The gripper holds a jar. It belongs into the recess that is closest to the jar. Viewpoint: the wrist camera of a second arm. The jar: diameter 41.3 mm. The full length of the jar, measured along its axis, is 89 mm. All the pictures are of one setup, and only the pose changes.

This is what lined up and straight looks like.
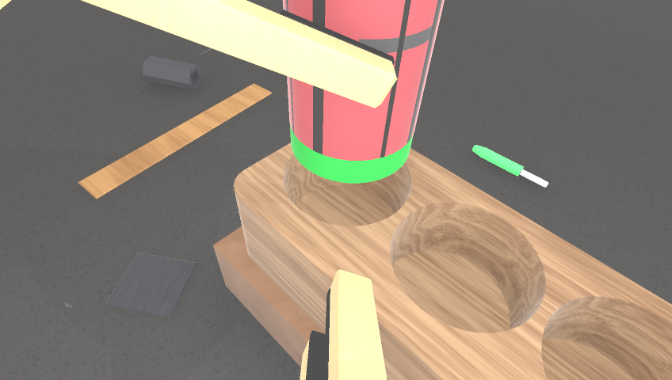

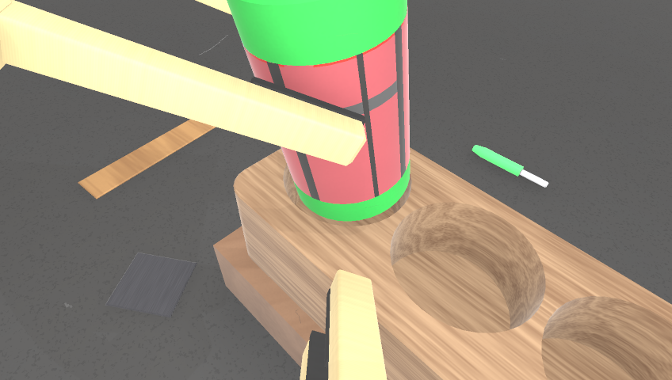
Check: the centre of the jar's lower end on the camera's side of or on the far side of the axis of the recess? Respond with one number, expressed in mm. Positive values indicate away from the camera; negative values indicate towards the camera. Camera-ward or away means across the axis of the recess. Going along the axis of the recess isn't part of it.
-4.6

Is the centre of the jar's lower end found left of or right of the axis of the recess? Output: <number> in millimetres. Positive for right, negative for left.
1.9

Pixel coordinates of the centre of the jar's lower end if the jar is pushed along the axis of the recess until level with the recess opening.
(351, 184)

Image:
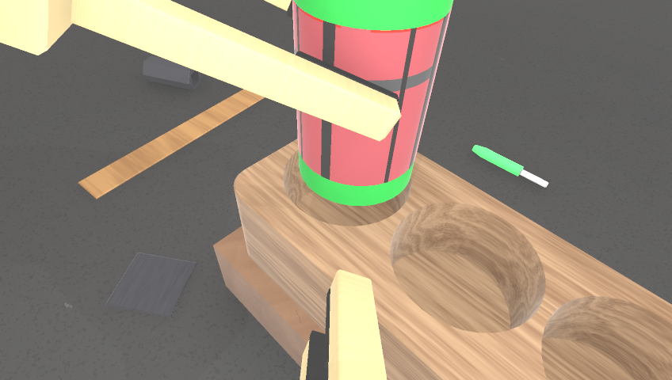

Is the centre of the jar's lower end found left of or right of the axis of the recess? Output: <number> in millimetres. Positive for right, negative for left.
2.4

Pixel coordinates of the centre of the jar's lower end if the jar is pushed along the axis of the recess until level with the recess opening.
(354, 176)

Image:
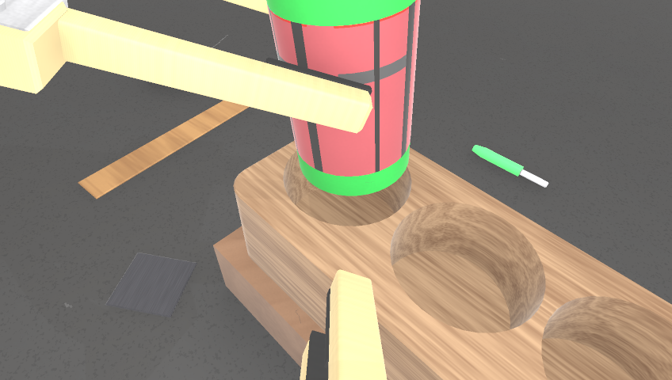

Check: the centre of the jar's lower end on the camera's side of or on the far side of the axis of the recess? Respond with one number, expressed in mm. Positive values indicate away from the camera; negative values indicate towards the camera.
5.3

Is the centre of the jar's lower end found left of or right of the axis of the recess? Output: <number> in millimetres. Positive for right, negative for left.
1.8

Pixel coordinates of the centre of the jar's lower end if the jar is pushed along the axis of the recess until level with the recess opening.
(353, 166)

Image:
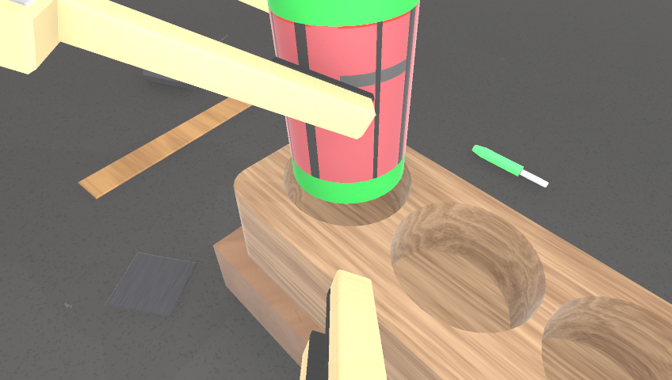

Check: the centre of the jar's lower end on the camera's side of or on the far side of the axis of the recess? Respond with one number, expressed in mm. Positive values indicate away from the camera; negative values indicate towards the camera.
1.9

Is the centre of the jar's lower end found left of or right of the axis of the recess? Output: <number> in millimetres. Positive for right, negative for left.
0.1

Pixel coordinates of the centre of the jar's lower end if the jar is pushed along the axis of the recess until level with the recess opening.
(348, 172)

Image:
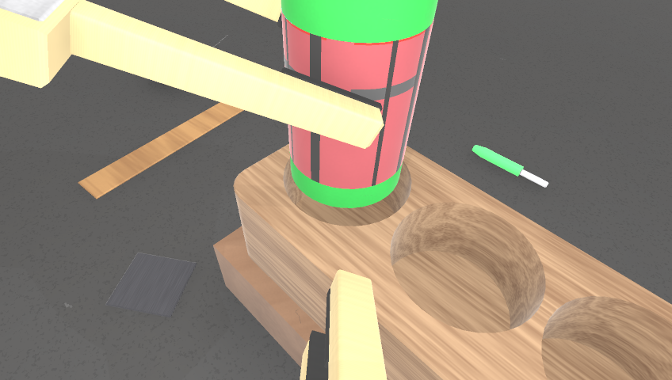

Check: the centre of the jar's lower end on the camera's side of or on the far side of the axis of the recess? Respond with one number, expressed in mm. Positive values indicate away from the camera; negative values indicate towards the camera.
2.4

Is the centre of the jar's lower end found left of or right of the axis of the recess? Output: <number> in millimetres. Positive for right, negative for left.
-1.1

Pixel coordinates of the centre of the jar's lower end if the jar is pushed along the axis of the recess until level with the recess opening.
(345, 171)

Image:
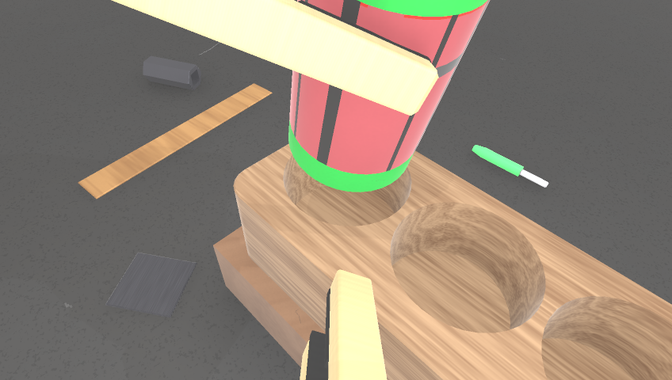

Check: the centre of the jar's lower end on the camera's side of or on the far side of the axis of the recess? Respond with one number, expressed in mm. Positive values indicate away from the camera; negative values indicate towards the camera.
-4.3

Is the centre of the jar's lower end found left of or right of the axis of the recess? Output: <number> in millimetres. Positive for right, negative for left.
-0.2

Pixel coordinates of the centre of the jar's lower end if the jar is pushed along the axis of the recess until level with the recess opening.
(346, 183)

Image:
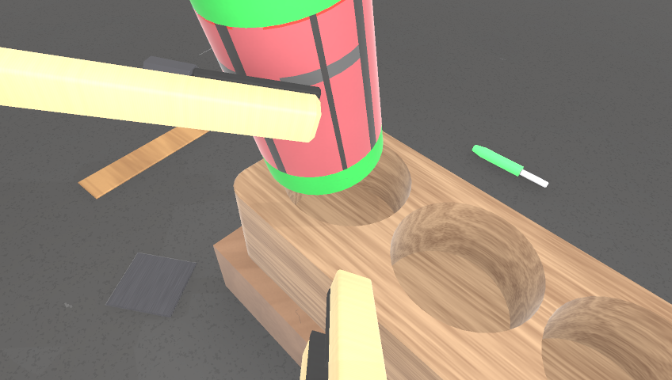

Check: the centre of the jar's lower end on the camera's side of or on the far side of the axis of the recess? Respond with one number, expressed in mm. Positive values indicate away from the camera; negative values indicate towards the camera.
-1.4

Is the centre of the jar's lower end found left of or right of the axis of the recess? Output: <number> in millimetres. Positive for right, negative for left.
-8.9

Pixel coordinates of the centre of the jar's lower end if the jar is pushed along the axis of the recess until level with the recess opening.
(323, 177)
